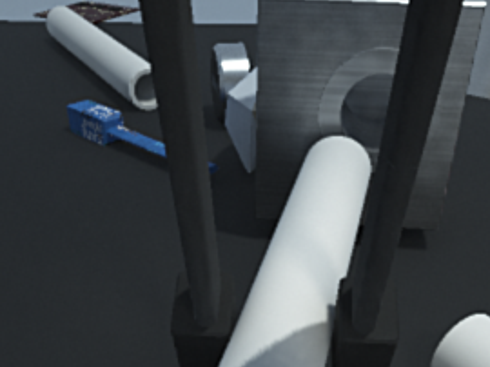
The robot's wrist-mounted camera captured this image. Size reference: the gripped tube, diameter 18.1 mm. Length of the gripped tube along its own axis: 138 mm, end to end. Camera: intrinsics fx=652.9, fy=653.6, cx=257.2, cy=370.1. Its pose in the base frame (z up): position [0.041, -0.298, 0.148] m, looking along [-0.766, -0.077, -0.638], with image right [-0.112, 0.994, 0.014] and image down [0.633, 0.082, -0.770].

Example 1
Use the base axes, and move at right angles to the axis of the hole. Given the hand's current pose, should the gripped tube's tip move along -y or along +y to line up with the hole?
+y

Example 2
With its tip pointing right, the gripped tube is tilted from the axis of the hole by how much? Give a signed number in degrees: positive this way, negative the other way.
7

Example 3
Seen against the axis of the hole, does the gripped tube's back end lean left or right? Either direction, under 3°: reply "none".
Left

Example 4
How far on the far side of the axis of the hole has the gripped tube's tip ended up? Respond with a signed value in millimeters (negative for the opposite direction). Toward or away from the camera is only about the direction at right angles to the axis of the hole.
12.2

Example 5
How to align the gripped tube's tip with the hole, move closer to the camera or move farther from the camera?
Closer

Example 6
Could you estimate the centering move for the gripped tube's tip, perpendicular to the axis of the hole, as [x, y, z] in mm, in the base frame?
[0.0, 9.6, 13.5]

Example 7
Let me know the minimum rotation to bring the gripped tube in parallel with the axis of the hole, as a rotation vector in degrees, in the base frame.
[0, -3, 7]

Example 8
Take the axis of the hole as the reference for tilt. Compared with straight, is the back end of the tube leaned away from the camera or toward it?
Away from the camera
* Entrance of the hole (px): [378, 114]
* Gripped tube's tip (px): [337, 168]
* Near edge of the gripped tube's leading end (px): [336, 136]
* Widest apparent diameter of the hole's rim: 81 px
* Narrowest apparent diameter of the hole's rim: 75 px
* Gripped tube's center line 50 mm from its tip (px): [305, 268]
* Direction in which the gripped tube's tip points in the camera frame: [0.23, -0.66, 0.72]
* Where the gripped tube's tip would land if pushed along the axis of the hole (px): [337, 162]
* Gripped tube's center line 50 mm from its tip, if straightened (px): [333, 261]
